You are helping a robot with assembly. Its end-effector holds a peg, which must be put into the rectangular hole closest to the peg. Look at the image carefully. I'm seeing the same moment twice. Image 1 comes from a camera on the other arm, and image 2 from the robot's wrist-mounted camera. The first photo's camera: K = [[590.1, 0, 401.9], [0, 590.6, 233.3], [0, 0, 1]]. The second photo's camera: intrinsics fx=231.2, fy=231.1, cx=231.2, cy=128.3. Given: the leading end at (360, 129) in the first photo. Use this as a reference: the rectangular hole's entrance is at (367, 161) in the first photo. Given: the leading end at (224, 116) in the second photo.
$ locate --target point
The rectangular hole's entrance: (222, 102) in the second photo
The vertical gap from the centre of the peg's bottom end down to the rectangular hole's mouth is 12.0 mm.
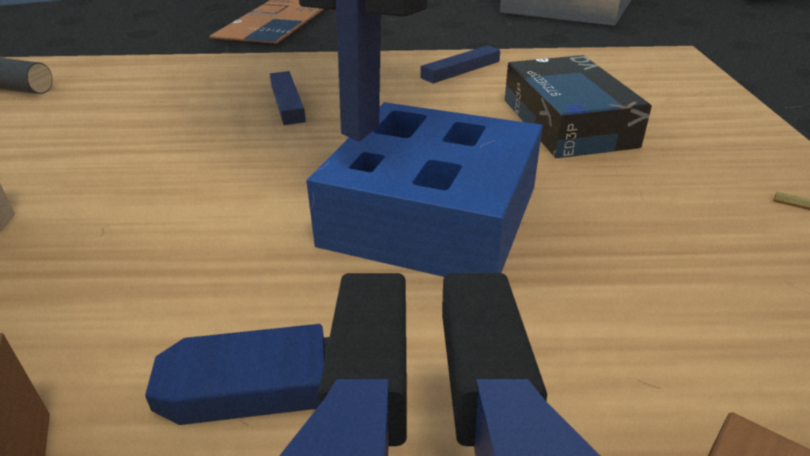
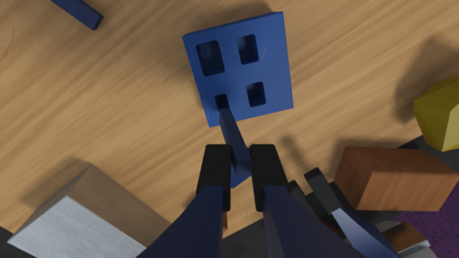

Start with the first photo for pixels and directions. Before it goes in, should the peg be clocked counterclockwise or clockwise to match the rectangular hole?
counterclockwise
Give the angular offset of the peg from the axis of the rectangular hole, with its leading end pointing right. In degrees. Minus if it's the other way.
-2
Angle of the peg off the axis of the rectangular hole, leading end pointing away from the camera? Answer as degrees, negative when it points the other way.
+10
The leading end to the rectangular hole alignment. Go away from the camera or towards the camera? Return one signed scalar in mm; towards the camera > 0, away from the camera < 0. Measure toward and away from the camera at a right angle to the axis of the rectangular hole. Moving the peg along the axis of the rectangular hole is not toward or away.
-3.5
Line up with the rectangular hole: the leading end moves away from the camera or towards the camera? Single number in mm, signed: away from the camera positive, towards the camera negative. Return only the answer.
+3.5
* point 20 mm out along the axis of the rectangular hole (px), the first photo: (363, 96)
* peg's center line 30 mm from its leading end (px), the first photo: (359, 23)
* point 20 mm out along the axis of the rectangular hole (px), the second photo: (223, 115)
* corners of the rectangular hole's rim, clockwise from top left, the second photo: (213, 96), (226, 93), (230, 109), (218, 112)
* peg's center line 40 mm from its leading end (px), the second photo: (241, 161)
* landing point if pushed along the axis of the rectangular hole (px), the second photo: (223, 108)
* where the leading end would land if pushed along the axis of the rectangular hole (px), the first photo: (362, 168)
